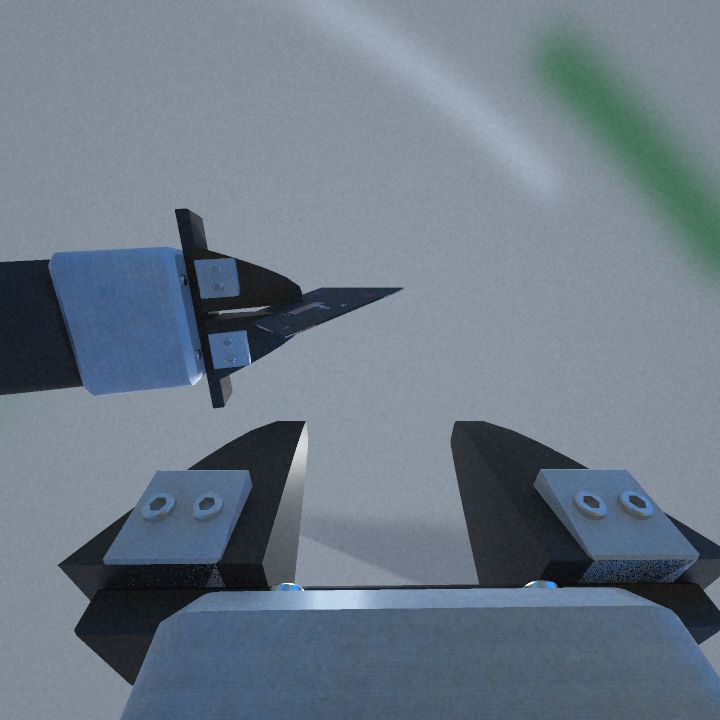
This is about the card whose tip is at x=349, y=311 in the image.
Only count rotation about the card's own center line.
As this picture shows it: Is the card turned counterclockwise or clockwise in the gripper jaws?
counterclockwise

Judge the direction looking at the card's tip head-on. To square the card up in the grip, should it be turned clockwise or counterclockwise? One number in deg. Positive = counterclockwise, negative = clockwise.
-13.5

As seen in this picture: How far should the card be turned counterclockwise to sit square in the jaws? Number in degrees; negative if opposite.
-13.5

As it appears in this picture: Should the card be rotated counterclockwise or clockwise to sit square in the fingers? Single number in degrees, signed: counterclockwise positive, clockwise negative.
-13.5
